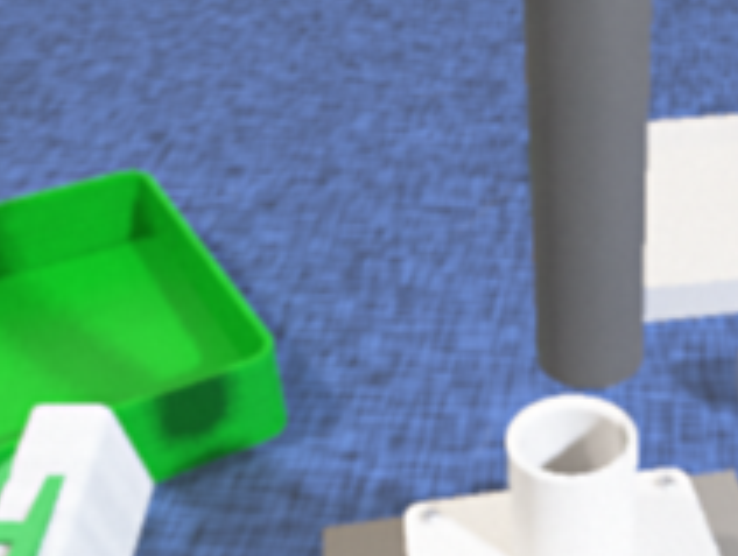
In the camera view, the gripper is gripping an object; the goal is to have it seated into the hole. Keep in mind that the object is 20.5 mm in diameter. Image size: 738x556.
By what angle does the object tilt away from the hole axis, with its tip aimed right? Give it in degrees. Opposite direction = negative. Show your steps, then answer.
Tip at [589, 364]
50 mm back along its center line: [588, 124]
If it were straight, that would be at [590, 125]
The difference has a component of 2.2 px left
At about 5.96 px/mm, that's 2.2 / 5.96 = 0.4 mm
Its rear end leans asin(0.4 / 50) = 0° that way
Final answer: 0
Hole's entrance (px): [572, 437]
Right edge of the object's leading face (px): [632, 363]
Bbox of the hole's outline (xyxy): [519, 404, 624, 473]
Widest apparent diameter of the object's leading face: 86 px
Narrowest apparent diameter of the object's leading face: 51 px
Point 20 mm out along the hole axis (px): [571, 358]
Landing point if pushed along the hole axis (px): [589, 442]
